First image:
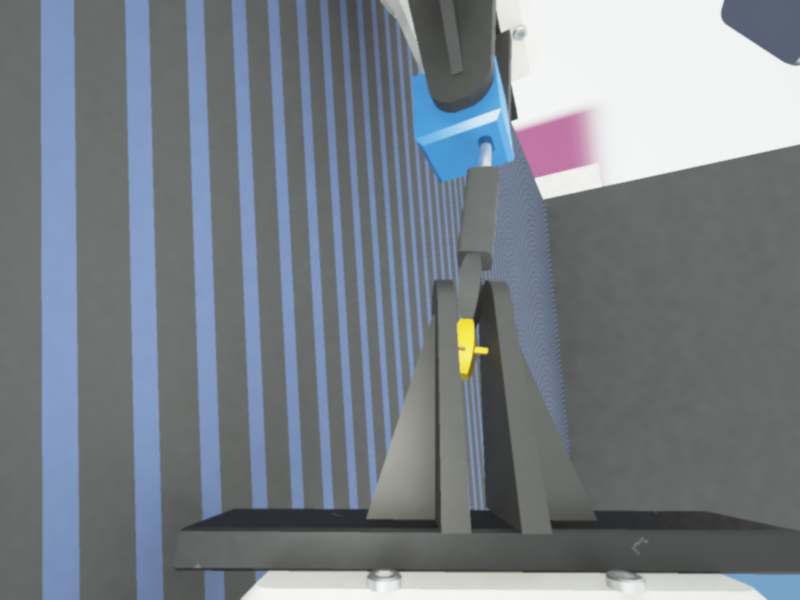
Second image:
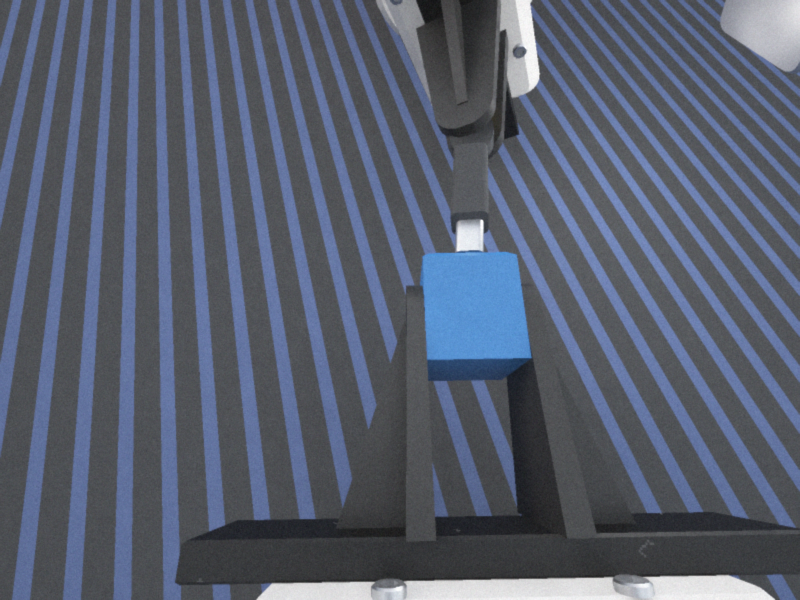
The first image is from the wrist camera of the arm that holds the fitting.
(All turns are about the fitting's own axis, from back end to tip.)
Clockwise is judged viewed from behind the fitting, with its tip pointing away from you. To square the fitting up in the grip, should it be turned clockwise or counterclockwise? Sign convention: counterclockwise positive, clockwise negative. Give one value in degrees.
-13
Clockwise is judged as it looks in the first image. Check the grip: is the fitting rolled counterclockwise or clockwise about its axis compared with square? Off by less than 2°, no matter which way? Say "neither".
Counterclockwise
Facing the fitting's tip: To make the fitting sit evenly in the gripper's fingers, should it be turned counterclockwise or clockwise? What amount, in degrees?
Counterclockwise, 13°
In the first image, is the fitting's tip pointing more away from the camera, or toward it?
Away
